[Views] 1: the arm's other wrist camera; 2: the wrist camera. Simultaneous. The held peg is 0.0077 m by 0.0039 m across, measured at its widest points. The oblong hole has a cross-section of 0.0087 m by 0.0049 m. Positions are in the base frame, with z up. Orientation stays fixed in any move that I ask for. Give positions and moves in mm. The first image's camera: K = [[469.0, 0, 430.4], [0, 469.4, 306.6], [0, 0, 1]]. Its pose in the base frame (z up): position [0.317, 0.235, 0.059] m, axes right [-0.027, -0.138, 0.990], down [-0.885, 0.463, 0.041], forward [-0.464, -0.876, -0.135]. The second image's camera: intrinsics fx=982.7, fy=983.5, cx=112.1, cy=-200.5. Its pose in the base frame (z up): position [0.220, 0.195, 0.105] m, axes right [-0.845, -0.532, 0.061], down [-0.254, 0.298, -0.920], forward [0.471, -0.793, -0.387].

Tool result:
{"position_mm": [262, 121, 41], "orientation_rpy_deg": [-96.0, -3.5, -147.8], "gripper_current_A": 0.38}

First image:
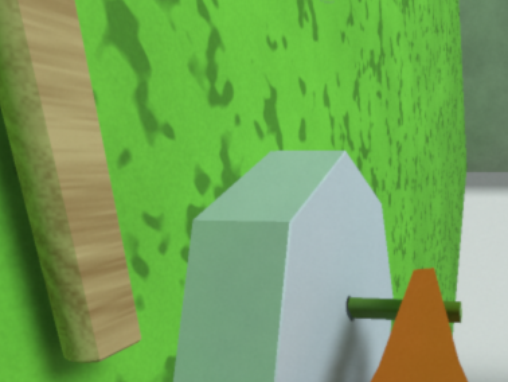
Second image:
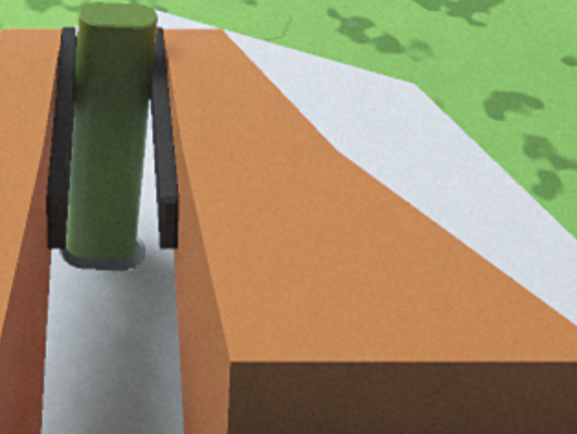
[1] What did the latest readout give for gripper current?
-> 0.38 A

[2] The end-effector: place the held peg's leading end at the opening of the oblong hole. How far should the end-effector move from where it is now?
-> [0, 0, 0]
